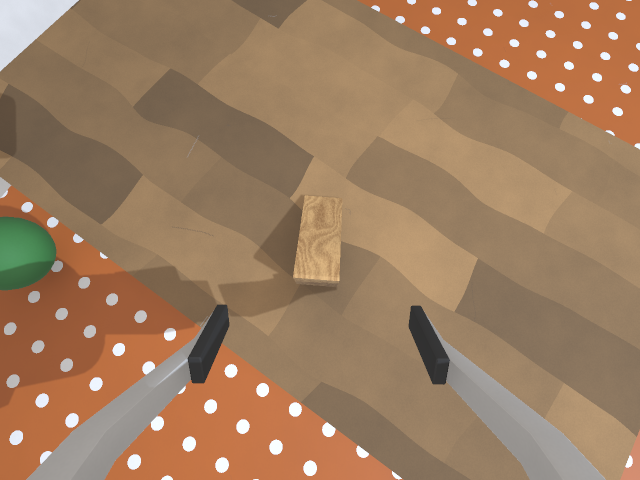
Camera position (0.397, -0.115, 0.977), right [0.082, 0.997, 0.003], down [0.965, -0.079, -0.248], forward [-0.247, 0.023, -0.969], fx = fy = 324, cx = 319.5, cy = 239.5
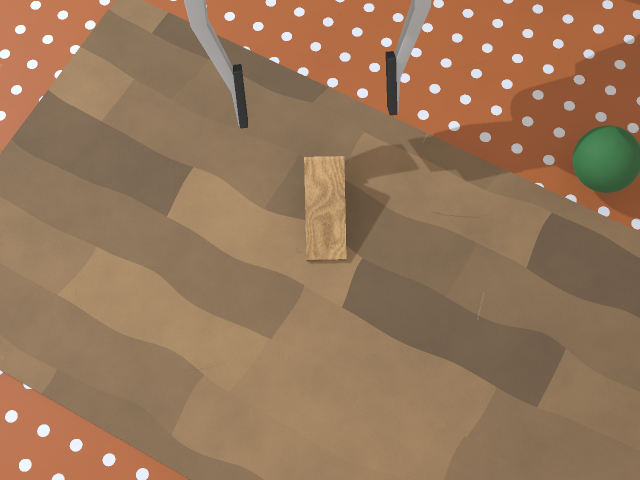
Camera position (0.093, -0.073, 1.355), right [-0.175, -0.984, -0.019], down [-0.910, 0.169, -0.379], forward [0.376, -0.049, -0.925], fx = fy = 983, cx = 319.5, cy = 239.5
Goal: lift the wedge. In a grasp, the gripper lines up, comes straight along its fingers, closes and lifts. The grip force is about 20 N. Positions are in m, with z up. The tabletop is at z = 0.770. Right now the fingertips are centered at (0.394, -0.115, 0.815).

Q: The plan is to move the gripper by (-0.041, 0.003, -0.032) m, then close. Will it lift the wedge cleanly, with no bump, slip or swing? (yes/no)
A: yes
